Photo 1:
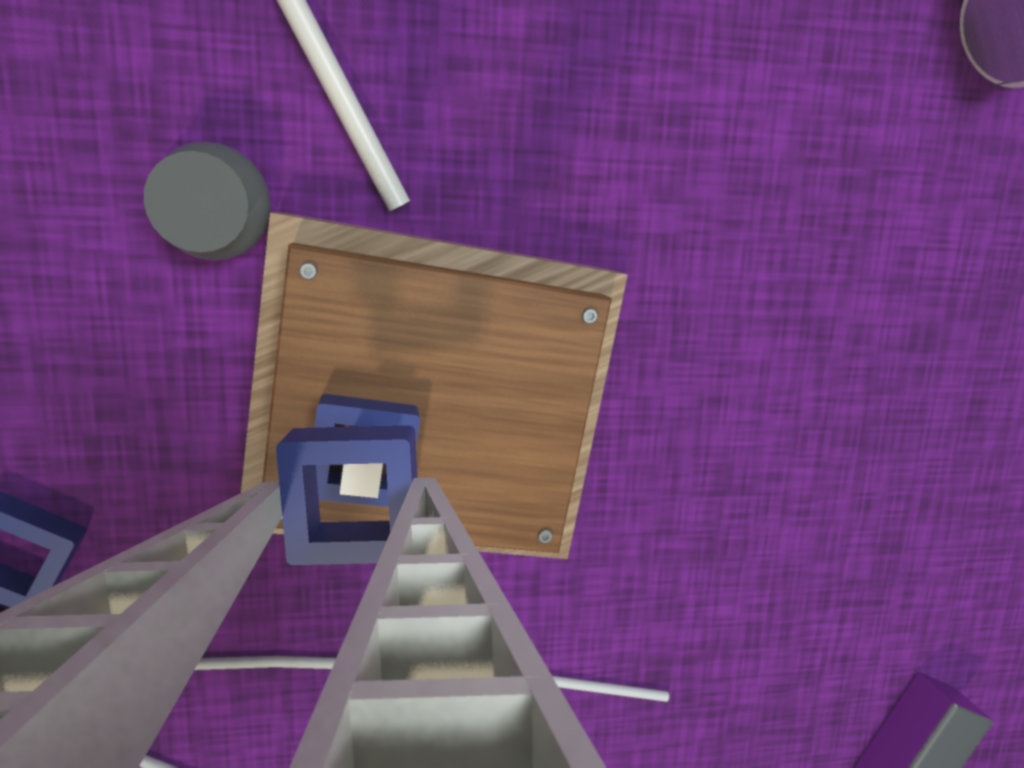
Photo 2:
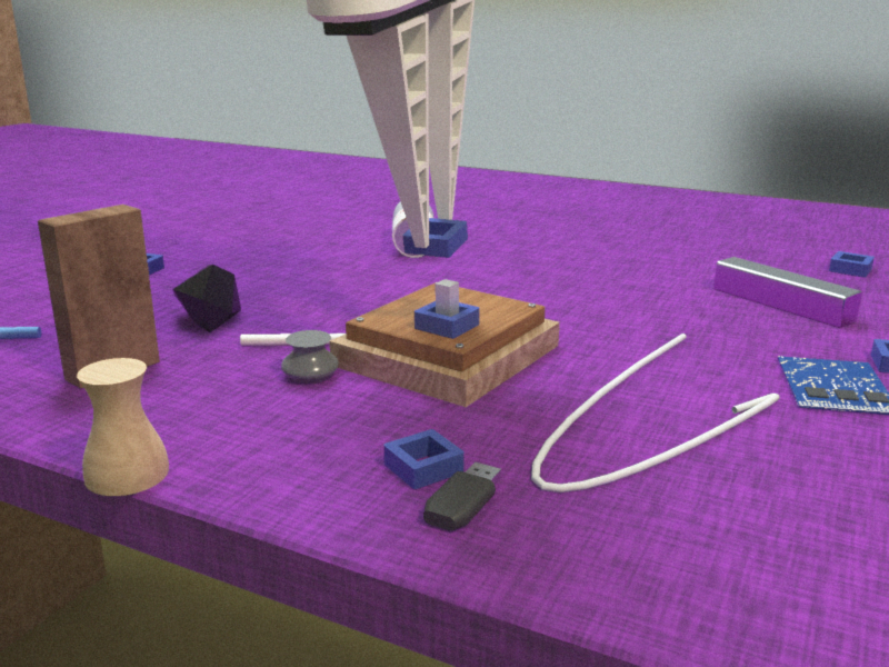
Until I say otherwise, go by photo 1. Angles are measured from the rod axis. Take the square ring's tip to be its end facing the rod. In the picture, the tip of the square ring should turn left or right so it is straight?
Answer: left
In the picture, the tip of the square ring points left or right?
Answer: right
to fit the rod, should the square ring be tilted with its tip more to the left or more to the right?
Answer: left
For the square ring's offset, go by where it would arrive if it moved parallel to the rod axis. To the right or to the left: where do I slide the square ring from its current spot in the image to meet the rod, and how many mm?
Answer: To the right, 0.9 mm
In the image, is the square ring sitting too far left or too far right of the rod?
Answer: Left
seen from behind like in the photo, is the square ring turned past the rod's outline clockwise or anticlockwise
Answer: anticlockwise
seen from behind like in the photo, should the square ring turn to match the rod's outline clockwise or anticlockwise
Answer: clockwise
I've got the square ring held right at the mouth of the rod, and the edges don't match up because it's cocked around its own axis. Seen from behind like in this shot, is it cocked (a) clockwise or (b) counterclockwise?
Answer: b
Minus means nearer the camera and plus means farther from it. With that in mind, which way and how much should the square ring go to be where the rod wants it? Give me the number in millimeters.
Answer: +5.9 mm
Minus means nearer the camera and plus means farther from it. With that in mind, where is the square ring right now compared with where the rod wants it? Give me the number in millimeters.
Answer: -5.9 mm
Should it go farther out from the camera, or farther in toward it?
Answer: Farther out from the camera, 5.9 mm.
